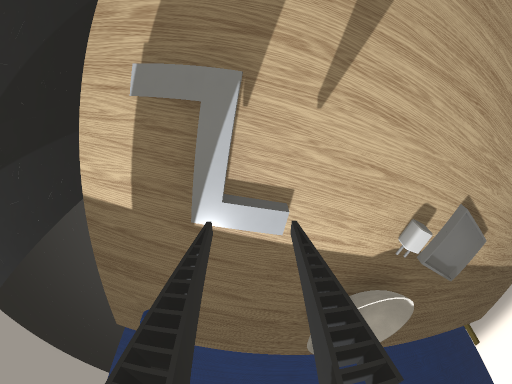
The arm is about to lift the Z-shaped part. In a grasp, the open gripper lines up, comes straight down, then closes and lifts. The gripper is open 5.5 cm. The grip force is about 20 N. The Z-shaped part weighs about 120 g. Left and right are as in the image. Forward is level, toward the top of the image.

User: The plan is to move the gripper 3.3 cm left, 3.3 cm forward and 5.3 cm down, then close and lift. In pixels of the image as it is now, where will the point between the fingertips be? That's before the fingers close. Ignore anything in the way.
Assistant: (211, 158)

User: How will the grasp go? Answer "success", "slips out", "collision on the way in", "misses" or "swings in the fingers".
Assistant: misses

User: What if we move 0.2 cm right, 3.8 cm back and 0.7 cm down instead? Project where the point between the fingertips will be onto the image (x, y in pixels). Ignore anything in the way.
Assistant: (254, 260)

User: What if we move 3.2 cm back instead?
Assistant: (252, 261)

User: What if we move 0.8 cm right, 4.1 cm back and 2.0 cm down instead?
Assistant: (261, 252)

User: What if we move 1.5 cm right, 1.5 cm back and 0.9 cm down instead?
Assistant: (271, 236)

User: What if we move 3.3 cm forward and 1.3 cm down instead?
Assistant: (251, 176)

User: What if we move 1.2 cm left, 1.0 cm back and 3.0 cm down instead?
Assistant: (237, 216)

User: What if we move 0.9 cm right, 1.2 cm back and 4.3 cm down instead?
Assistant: (262, 209)

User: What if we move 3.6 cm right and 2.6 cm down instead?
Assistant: (296, 207)
